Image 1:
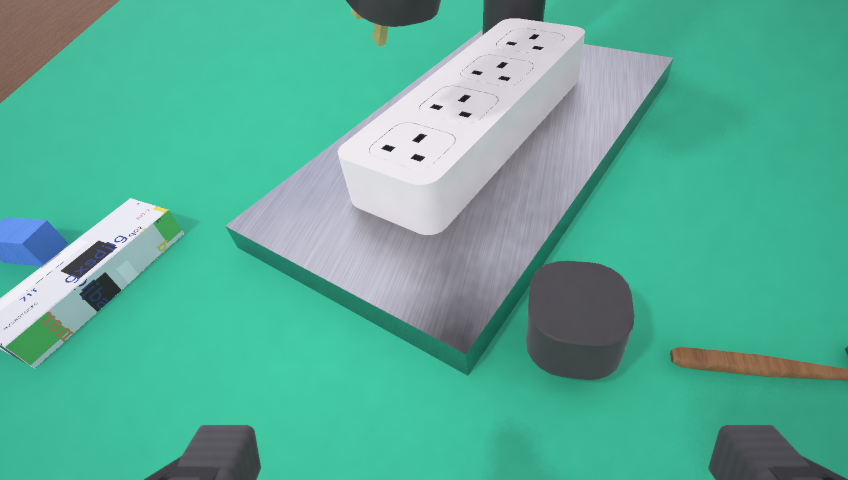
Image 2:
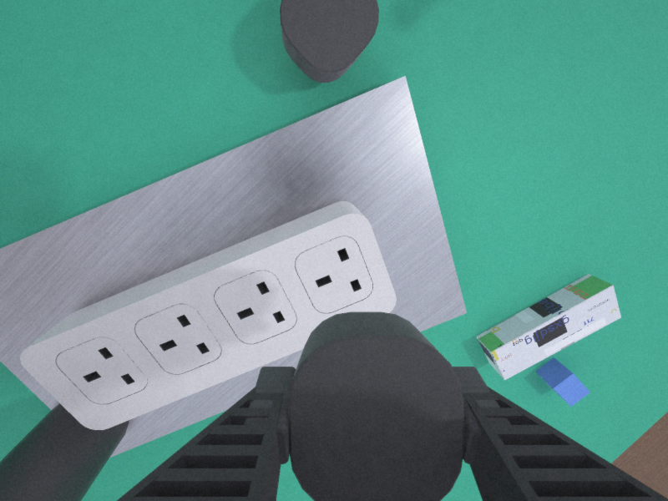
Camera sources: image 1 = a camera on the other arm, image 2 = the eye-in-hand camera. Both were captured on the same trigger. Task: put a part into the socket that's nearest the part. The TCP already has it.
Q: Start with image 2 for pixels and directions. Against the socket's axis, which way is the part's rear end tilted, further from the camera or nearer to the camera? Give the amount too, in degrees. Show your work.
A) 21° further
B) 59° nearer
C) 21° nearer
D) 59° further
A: If it were straight, the part would be seen about 42° from end-on
It's seen about 21° from end-on
Its rear end leans 42 - 21 = 21° nearer to the camera, so its tip points further from the camera
Final answer: C
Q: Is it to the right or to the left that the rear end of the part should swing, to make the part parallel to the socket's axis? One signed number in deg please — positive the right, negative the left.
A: 3
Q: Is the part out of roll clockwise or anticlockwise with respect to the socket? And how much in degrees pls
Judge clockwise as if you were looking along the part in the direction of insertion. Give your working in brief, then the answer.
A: Across its tip, its midline runs from [333, 360] to [391, 360]
Matched to the socket, that would run from [335, 371] to [389, 350]
So it's rolled about 22° clockwise
Final answer: 22° clockwise
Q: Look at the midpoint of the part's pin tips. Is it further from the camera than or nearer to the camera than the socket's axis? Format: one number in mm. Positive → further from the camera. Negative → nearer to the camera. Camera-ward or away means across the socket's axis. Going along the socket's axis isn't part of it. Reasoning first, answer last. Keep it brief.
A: Image 2: tip at [362, 360], socket at [335, 276]
Image 1: tip at [384, 25], socket at [412, 144]
Let g be the gap along the axis, d the offset away from image 2's camera, and s the offset to the right in image 2
s ≈ 0.5 mm
In image 2 it looks 35.2 mm out along the axis: 0.43 g + 0.9 d = 35.2
In image 1 it looks 59.6 mm out along the axis: 0.84 g + 0.4 d - 0.37 s = 59.6
Solving: g = 68.0 mm, d = 6.6 mm
Final answer: 6.6
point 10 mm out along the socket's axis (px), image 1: [409, 129]
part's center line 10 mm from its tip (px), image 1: [387, 6]
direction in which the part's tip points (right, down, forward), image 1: [-0.20, 0.53, 0.82]
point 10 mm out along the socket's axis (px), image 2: [337, 283]
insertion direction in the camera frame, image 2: [-0.12, -0.34, 0.93]
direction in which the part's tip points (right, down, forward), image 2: [0.03, -0.01, 1.00]
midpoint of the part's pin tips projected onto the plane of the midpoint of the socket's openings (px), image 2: [338, 284]
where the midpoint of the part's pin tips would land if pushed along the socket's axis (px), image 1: [404, 141]
